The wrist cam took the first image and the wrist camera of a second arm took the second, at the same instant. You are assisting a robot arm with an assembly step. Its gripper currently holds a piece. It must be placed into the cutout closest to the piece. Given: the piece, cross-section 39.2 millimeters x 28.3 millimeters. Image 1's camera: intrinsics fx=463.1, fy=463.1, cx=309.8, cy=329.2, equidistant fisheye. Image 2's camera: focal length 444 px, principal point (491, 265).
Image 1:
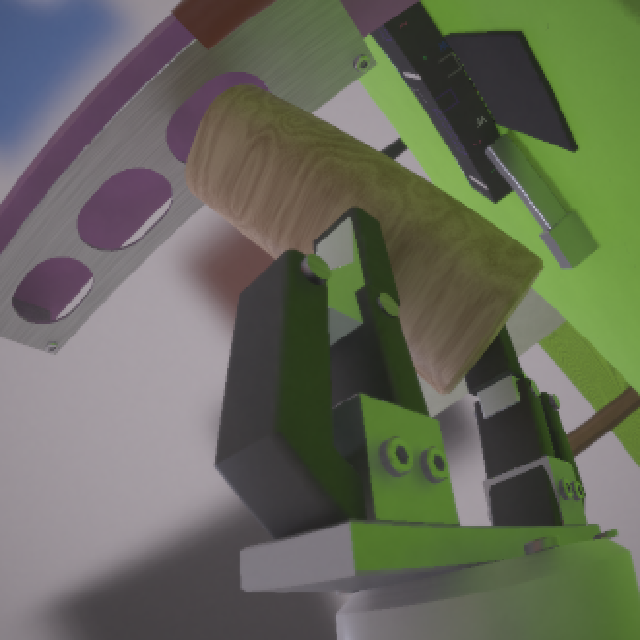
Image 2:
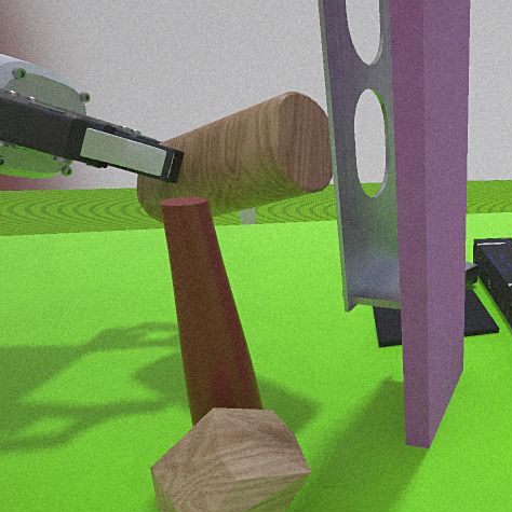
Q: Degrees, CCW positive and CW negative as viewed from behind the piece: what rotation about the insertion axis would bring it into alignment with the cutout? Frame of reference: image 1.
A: -26°
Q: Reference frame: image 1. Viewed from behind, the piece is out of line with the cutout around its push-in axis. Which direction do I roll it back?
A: Clockwise
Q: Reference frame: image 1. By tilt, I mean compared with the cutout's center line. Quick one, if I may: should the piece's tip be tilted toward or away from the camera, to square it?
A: Away
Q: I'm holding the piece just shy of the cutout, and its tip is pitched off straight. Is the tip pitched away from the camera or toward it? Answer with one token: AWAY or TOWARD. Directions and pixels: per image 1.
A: TOWARD
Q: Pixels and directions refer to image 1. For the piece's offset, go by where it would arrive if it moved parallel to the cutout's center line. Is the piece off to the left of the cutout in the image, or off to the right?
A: It's off to the left.
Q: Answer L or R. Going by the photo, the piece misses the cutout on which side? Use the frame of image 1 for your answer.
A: L
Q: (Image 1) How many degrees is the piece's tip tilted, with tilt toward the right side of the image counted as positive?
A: -19°
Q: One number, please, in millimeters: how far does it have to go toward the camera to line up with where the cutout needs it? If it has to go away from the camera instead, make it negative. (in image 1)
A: -6.0 mm
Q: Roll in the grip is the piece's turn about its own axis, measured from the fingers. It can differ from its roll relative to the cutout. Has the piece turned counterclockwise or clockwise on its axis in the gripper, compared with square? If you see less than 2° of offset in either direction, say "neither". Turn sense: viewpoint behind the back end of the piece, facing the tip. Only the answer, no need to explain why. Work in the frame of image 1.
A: Counterclockwise
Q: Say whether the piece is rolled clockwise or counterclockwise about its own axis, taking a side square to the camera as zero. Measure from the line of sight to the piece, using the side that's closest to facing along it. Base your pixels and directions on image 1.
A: Counterclockwise
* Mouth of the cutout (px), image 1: (219, 120)
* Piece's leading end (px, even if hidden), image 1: (226, 141)
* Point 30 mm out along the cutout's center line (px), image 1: (247, 164)
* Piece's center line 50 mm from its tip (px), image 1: (351, 224)
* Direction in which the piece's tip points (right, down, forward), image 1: [-0.71, -0.61, 0.34]
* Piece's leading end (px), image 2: (307, 141)
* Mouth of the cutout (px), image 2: (369, 144)
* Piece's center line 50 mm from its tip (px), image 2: (227, 167)
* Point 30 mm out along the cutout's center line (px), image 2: (299, 140)
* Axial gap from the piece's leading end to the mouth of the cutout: 22.4 mm
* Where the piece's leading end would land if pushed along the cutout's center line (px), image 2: (362, 145)
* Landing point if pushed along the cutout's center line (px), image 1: (207, 111)
